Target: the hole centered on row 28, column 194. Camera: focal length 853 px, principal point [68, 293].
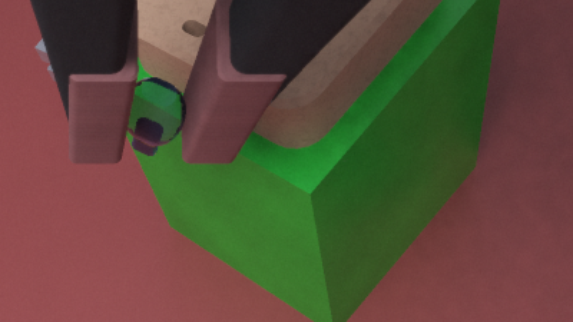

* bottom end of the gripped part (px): [144, 147]
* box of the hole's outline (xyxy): [182, 19, 206, 37]
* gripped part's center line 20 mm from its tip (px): [153, 113]
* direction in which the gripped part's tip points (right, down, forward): [0.00, 0.15, 0.99]
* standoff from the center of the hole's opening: 0.0022 m
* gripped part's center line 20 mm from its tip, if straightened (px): [117, 90]
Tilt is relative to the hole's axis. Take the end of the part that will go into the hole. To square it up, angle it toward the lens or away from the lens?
Toward the lens
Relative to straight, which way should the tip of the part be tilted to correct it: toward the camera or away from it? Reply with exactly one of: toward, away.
toward
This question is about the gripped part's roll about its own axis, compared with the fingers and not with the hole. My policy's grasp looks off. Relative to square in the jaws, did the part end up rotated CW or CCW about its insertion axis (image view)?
CW
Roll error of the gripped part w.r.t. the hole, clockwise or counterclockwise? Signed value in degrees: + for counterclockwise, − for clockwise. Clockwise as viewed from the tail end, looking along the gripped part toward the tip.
16
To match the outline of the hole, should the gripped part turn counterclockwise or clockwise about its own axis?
clockwise
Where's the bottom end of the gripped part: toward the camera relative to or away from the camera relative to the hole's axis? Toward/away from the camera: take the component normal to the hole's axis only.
toward
